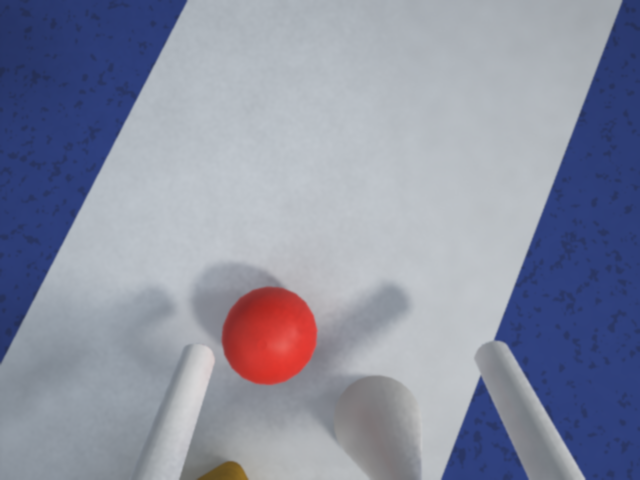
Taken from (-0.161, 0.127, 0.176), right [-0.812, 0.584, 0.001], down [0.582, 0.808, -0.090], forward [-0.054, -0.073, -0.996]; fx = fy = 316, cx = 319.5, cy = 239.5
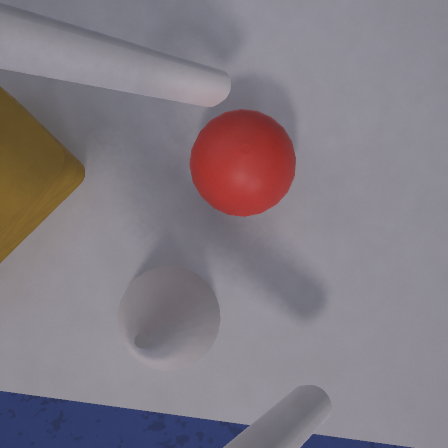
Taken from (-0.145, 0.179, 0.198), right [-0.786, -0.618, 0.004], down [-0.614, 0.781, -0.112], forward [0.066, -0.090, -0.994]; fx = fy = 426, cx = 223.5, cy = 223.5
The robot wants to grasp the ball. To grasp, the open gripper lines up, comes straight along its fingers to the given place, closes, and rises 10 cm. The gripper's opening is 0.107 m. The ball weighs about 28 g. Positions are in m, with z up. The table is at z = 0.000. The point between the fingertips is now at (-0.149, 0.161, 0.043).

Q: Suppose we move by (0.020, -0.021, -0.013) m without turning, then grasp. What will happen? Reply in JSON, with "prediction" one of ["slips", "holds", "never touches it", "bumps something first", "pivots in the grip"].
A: {"prediction": "holds"}

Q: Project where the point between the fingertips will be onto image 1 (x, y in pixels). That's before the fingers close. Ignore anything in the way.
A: (280, 332)

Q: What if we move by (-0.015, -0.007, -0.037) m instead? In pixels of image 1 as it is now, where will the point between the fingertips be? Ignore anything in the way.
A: (354, 306)

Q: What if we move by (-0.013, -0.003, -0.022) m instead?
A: (358, 318)

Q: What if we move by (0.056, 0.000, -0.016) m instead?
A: (242, 416)

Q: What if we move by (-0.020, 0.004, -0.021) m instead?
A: (378, 322)

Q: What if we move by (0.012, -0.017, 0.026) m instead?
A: (289, 351)

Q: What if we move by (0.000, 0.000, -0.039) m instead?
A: (338, 332)

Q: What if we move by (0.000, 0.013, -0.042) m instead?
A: (352, 351)

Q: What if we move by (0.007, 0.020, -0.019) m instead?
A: (353, 386)
